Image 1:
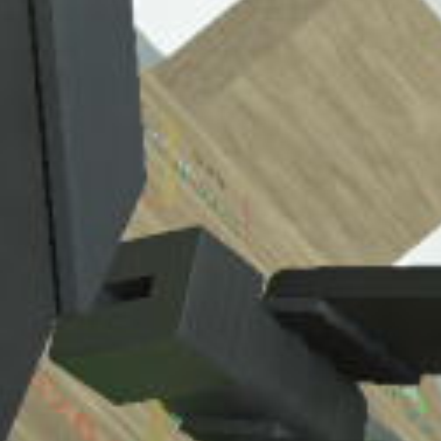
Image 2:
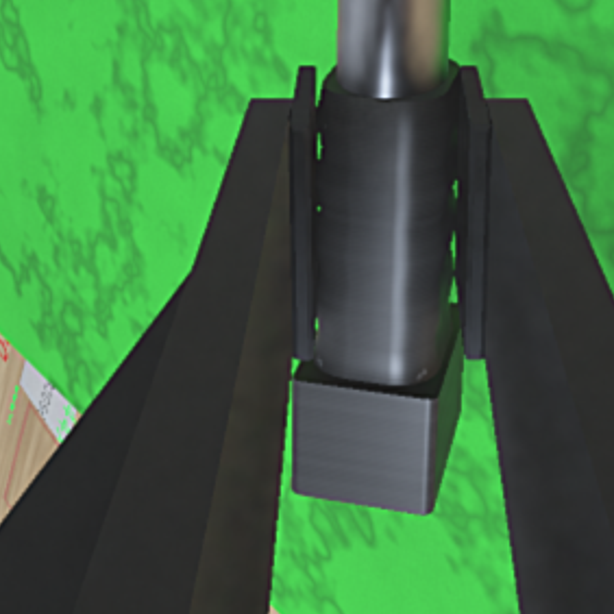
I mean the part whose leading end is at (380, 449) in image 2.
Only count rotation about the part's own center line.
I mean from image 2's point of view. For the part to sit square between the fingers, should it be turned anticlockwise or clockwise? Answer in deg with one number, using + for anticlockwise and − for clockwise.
13
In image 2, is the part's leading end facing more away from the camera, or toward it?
away
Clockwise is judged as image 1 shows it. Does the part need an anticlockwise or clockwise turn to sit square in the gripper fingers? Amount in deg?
clockwise, 13 degrees
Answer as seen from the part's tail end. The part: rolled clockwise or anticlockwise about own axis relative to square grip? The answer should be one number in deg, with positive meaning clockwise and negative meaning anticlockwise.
13
